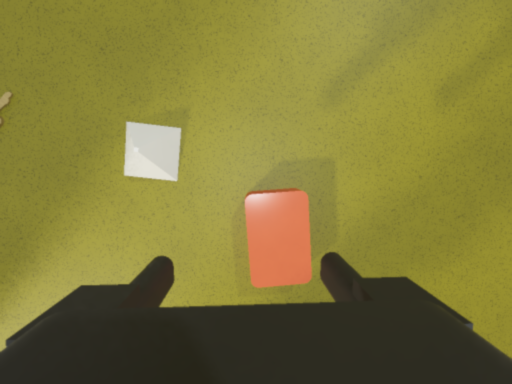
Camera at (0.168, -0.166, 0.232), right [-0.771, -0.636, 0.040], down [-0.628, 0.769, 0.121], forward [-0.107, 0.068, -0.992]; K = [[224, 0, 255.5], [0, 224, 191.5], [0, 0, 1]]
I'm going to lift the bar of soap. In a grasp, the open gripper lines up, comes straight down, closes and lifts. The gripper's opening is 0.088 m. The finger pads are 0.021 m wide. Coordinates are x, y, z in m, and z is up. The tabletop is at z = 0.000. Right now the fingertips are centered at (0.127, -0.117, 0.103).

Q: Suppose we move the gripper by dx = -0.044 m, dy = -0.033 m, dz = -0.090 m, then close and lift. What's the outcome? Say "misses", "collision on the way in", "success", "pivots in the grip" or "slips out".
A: collision on the way in

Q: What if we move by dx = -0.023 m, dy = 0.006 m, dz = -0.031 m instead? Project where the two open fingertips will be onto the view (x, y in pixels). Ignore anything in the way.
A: (207, 276) and (324, 273)

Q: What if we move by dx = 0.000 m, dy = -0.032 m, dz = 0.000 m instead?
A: (207, 231) and (355, 228)

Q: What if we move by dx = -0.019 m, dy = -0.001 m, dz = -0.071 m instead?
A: (217, 247) and (312, 245)
